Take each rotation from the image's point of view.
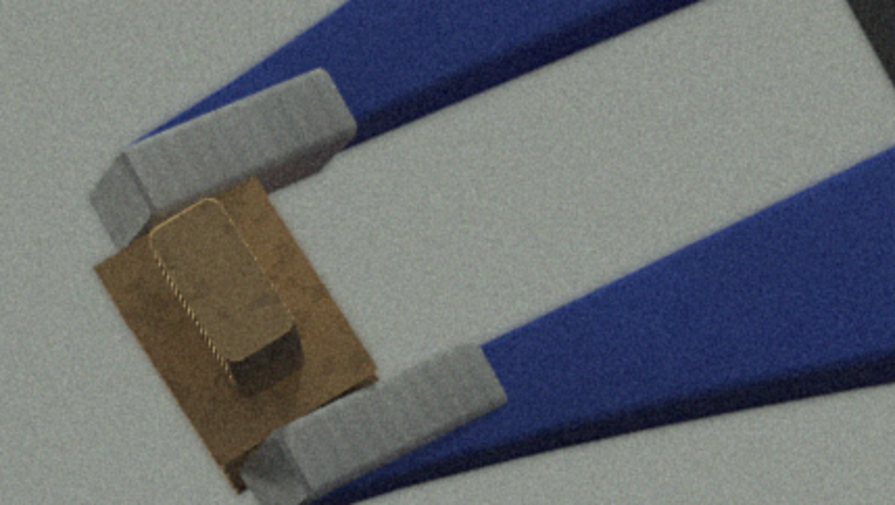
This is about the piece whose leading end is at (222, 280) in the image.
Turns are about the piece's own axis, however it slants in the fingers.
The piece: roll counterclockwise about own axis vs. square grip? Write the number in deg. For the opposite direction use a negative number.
4
